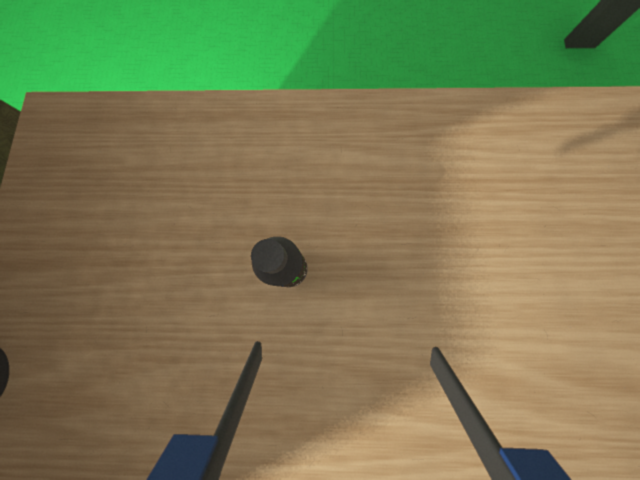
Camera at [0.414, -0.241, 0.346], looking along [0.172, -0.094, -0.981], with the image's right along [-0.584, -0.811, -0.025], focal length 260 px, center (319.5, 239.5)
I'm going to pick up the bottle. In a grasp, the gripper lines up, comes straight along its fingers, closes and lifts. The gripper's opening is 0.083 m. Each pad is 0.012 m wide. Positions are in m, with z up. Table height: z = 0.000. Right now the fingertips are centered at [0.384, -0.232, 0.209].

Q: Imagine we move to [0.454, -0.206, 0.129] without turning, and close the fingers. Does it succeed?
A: No.

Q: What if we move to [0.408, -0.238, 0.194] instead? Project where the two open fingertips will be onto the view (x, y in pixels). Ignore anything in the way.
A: [255, 301] and [401, 305]

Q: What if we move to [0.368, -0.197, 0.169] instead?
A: [245, 393] and [378, 398]

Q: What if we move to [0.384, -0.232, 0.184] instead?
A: [272, 341] and [413, 345]
